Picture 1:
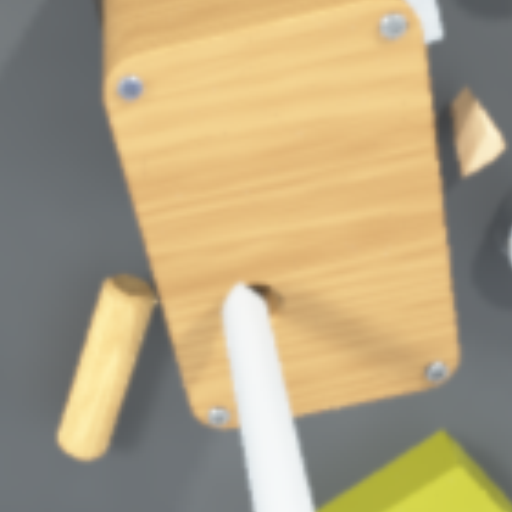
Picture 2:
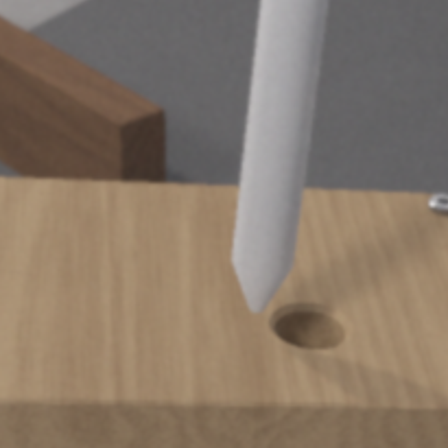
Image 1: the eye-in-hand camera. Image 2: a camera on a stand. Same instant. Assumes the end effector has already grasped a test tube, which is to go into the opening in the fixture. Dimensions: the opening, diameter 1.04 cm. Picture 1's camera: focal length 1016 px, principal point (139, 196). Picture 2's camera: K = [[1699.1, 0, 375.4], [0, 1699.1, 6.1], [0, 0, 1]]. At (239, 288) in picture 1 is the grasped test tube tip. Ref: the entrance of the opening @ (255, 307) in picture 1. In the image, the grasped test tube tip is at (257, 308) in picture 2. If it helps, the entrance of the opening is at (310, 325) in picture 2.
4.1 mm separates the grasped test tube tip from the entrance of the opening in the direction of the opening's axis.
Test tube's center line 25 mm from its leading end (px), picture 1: (255, 366)
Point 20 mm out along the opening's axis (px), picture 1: (268, 367)
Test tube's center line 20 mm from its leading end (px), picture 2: (272, 184)
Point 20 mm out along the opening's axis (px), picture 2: (327, 205)
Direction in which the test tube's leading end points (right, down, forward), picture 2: [-0.13, 0.92, 0.38]
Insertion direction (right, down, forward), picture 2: [-0.13, 0.92, 0.38]
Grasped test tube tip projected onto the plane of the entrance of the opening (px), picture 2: (254, 332)
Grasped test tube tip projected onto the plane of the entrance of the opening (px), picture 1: (237, 276)
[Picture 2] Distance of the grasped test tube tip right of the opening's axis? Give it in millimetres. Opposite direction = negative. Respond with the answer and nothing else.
-8.0
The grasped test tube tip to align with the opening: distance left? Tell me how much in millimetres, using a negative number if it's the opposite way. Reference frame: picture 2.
-8.0
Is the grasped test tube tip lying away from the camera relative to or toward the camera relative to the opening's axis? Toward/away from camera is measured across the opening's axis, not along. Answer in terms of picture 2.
Toward
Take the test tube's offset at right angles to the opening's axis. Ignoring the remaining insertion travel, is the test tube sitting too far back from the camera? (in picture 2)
No.
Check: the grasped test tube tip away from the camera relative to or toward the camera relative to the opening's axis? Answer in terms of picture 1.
Toward
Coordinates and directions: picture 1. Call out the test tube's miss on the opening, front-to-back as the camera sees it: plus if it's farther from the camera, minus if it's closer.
-8.4 mm
